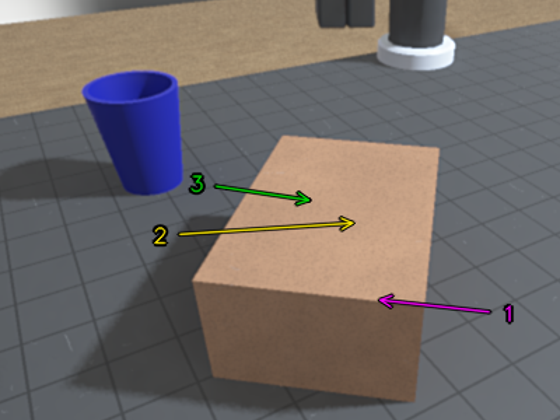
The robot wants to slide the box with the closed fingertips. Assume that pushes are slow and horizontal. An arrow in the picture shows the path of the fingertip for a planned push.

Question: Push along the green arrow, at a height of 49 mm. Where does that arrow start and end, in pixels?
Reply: From (215, 186) to (308, 200)

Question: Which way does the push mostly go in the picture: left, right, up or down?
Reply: right

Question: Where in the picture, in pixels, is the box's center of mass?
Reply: (339, 249)

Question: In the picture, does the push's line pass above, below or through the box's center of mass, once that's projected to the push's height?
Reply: Above it

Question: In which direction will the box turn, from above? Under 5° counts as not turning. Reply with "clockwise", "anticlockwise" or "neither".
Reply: clockwise
